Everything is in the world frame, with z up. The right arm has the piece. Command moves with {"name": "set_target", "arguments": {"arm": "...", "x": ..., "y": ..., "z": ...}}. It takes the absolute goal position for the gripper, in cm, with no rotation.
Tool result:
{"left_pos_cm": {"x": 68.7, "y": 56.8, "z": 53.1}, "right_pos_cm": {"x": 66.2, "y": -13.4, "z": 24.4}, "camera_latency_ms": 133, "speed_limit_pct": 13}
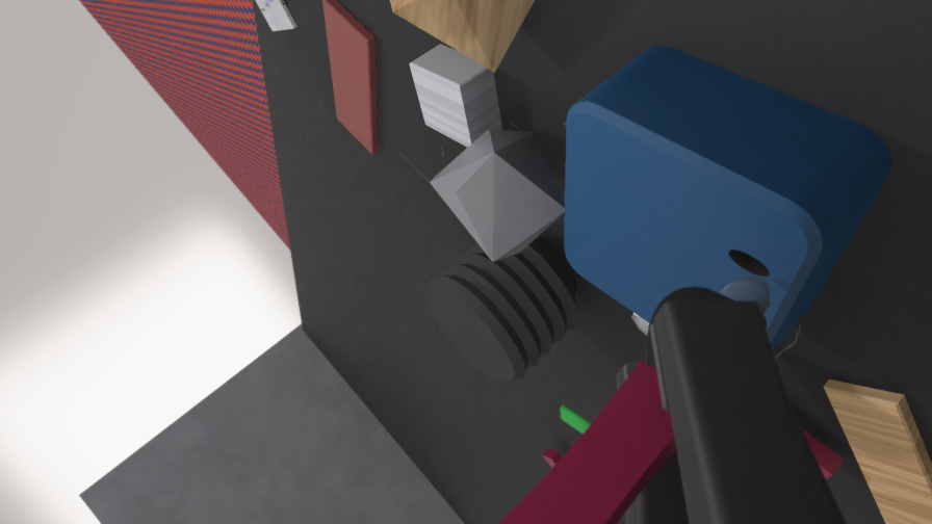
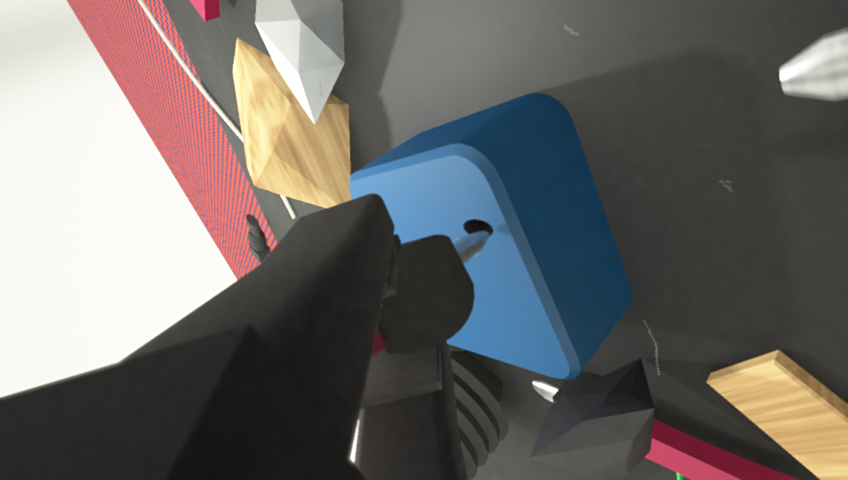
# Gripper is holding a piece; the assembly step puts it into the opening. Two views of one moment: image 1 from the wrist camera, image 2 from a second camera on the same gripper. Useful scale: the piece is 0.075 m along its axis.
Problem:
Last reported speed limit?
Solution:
13%

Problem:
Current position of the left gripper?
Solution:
{"x": 68.7, "y": 56.8, "z": 53.1}

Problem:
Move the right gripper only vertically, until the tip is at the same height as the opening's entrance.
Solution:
{"name": "set_target", "arguments": {"arm": "right", "x": 66.2, "y": -13.4, "z": 24.1}}
